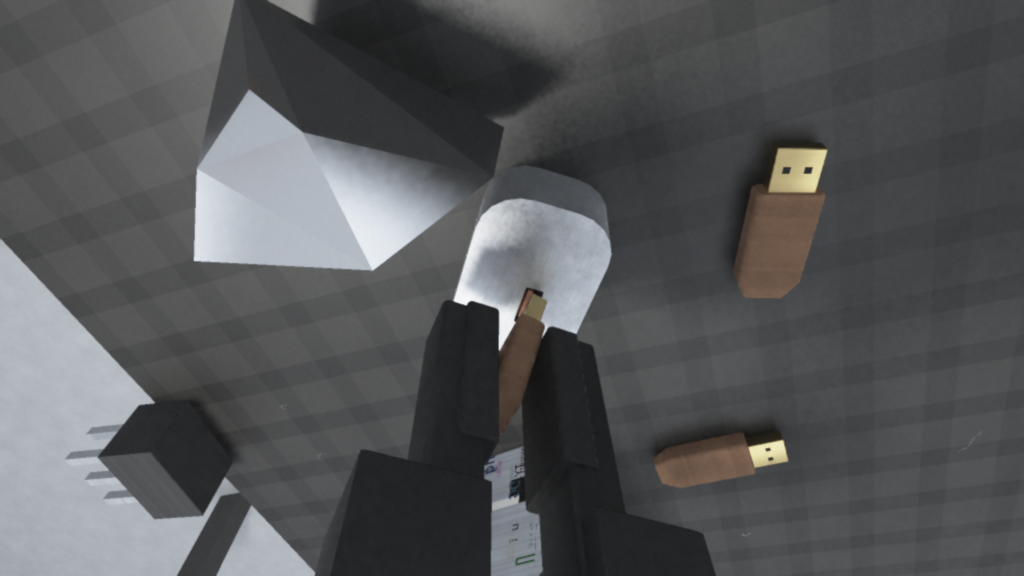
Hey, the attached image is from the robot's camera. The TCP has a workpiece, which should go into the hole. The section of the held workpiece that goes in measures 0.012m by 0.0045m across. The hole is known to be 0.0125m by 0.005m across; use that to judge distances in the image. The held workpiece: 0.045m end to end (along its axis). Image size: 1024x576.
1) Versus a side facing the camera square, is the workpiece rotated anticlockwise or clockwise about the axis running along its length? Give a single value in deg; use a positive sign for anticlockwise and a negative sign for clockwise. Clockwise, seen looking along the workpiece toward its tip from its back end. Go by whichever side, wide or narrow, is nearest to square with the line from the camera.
-8

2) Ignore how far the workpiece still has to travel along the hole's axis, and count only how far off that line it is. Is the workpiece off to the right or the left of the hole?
It's off to the right.

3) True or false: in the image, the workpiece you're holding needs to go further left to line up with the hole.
True

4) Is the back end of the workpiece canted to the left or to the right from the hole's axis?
left

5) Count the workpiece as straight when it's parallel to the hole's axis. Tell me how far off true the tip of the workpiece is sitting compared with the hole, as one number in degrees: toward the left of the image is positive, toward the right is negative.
-10°

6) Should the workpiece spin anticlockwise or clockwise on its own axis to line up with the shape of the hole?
anticlockwise

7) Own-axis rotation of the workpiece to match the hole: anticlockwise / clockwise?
anticlockwise

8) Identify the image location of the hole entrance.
[528, 307]

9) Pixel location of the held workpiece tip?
[531, 311]

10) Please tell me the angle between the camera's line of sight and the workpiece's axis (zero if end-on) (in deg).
39

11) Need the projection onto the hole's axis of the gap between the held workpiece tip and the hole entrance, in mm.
2.0

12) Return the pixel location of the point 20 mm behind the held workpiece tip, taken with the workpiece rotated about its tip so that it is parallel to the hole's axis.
[527, 361]
